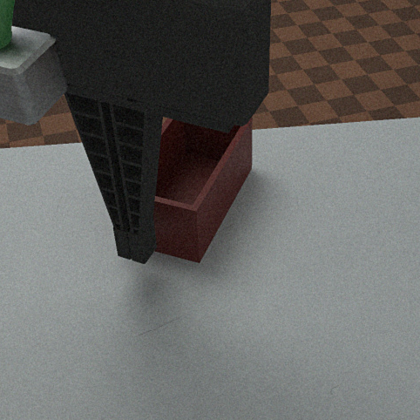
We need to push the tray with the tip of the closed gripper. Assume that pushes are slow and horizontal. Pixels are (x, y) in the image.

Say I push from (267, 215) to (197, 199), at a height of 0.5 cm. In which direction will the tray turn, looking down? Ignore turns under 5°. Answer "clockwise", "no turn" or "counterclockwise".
no turn
